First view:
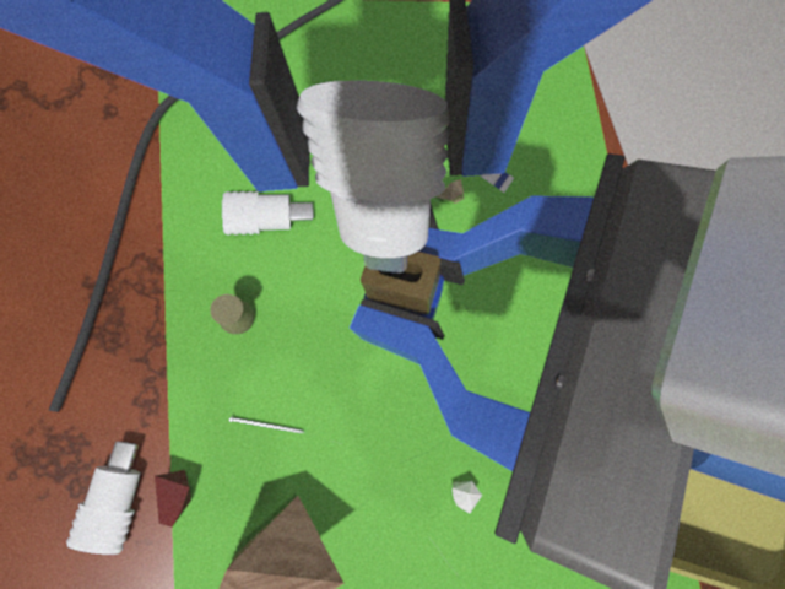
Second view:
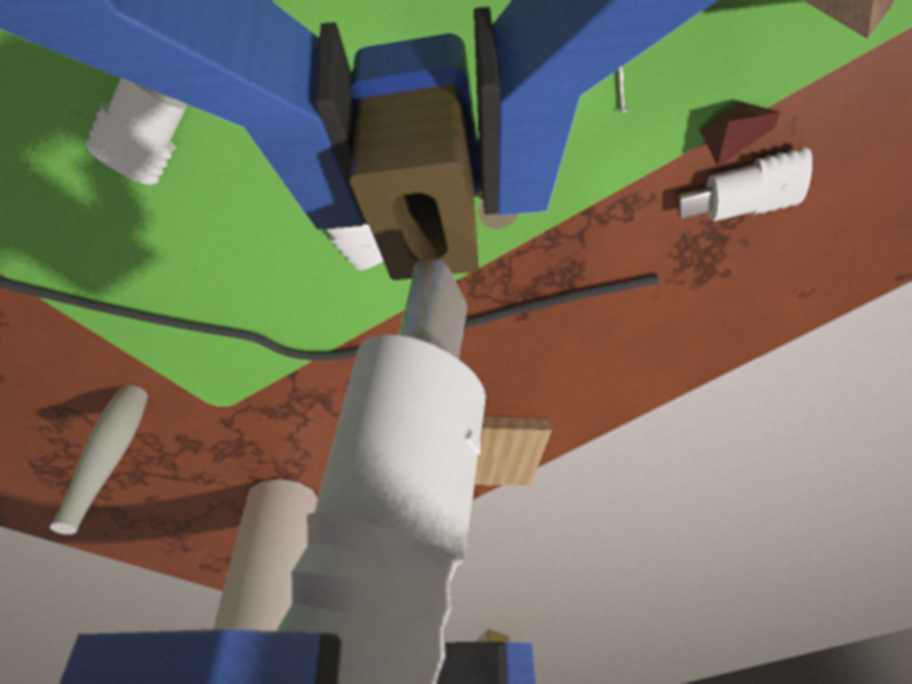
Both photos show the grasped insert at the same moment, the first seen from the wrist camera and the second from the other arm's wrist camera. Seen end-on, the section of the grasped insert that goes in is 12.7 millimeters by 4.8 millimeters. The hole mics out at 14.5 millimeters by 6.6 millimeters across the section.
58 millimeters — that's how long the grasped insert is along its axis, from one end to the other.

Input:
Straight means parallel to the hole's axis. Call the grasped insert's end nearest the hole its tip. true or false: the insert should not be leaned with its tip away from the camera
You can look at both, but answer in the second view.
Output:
false
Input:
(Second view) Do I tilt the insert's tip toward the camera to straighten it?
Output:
No.
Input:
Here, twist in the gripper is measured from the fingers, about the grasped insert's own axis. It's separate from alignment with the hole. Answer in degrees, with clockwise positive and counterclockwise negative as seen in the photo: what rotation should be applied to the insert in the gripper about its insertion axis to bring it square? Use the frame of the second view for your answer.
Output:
-10.0°
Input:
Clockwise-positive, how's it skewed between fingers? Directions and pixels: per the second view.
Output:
+10.0°
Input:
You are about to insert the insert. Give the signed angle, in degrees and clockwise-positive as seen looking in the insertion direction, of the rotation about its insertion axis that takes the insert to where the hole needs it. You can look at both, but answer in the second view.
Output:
+9.4°
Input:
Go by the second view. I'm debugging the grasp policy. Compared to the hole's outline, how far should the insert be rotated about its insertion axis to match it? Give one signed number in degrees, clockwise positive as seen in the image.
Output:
9.4°
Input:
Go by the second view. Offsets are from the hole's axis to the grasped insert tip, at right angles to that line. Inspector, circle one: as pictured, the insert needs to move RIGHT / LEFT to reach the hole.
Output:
Left
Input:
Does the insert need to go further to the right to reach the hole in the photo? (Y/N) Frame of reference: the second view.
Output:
N
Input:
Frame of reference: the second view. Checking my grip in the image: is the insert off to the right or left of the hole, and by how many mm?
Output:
Right, 3 mm
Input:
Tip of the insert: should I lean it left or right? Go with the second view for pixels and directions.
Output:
Left.
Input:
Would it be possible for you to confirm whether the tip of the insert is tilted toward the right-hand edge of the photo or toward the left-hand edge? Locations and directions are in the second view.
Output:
It is tilted toward the right-hand edge.
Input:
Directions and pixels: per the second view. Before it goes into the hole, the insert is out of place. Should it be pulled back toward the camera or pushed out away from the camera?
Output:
Pulled back
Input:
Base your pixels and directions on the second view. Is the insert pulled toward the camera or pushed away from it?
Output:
pushed
